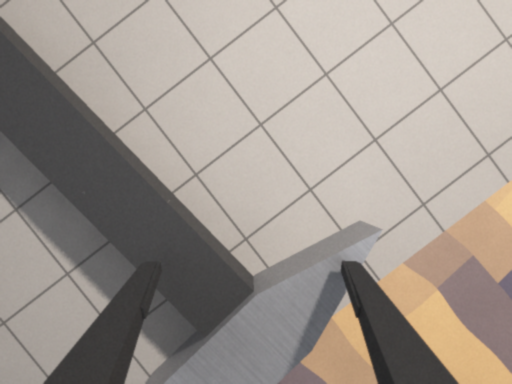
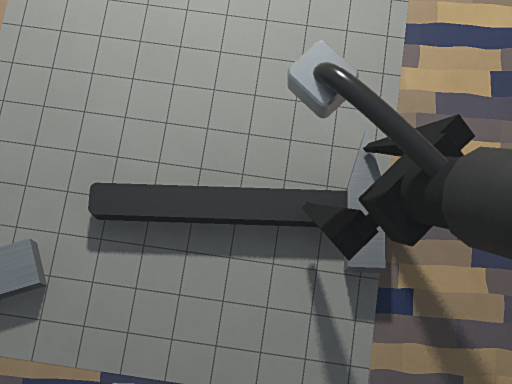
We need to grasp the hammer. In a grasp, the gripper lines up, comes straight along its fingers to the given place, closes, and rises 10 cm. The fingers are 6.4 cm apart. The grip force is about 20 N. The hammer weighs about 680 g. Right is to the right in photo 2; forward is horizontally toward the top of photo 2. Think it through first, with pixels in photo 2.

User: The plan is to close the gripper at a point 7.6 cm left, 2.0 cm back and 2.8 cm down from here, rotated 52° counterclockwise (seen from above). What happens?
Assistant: Open fingertips: (238, 172) and (246, 247)
Their height above the table: 0.5 cm
Way in: clear.
The fingers overlap it by 2.0 cm from their tips.
Width at the pads: 2.7 cm
Once gripped, the pads press on it about 5° from head-on.
Weight: about 680 g
Center of mass: (348, 213)
That's more twist than the pads can resist.
Answer: It swings in the fingers, since they grip too far from its center of mass.
